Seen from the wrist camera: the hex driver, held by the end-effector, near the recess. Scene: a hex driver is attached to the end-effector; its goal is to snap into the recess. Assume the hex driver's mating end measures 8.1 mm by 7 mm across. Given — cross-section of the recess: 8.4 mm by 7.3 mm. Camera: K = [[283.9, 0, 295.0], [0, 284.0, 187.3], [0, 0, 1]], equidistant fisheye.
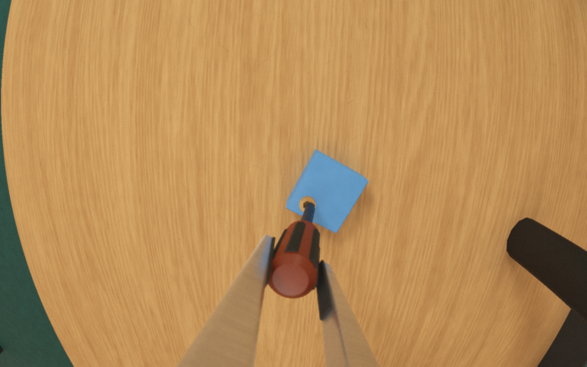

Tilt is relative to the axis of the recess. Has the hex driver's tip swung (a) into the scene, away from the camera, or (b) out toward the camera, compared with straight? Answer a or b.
a

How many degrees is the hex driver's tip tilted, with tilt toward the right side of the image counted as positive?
5°

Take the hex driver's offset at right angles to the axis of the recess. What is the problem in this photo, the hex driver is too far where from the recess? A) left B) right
B
